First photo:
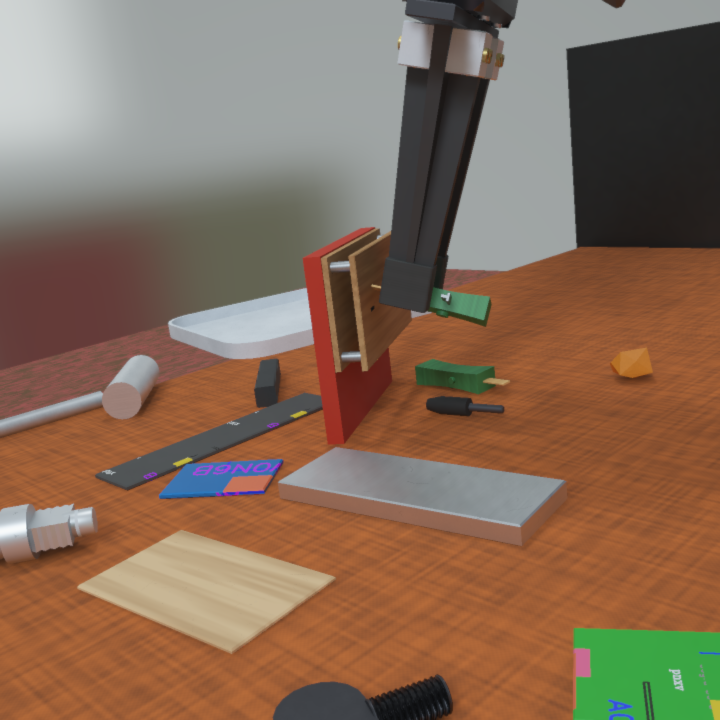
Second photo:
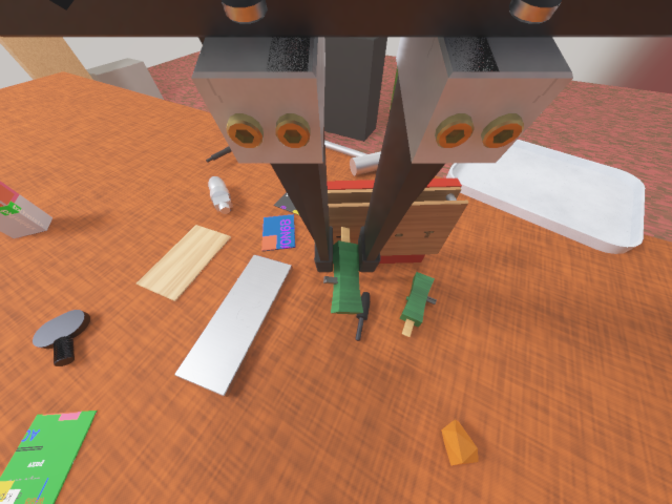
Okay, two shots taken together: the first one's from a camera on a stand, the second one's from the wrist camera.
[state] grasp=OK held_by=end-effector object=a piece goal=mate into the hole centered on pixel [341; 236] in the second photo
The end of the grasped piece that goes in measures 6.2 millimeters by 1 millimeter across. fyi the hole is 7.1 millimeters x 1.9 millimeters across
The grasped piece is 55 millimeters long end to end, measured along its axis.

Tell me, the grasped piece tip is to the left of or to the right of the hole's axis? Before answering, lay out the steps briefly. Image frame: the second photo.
Tip at (345, 227), hole at (341, 236)
Gap along the axis ≈ 0.5 mm
Pushed straight in, it lands at (345, 227)
Its miss has a component of 4.7 px right
Scale that way ≈ 1.45 px/mm
Offset = 4.7 / 1.45 = 3.2 mm
=> right
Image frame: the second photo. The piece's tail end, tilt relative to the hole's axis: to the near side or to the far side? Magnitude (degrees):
far side, 15 degrees
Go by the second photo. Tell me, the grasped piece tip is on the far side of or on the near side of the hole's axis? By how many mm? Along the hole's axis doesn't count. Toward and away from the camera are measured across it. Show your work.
The second photo: tip at (345, 227), hole at (341, 236)
The first photo: tip at (372, 286), hole at (372, 308)
Let g be the gap along the axis, d the offset away from the second photo's camera, and s the offset to the right in the second photo
s ≈ 3.2 mm
In the second photo it looks -5.8 mm out along the axis: 0.77 g + 0.64 d - 0.01 s = -5.8
In the first photo it looks -10.1 mm across the axis (down is positive): 0.96 d - 0.26 s = -10.1
Solving: g = 0.5 mm, d = -9.7 mm
=> near side, 9.7 mm
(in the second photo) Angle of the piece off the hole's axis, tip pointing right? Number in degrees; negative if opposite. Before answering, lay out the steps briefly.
Tip at (345, 227)
50 mm back along its center line: (346, 303)
If it were straight, that would be at (350, 296)
The difference has a component of 3.9 px left
At about 1.77 px/mm, that's 3.9 / 1.77 = 2.2 mm
Its tail end leans asin(2.2 / 50) = 3° that way, so its tip points right
=> +3
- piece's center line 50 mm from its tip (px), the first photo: (476, 309)
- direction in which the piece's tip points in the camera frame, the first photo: [-0.95, -0.23, 0.23]
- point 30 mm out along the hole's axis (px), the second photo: (343, 273)
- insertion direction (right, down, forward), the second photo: [-0.03, -0.81, 0.59]
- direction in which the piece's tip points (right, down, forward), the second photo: [0.00, -0.94, 0.35]
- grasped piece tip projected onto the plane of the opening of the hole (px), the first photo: (371, 287)
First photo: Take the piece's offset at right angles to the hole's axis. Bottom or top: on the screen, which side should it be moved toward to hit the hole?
bottom
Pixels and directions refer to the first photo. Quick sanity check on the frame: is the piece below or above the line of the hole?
Above
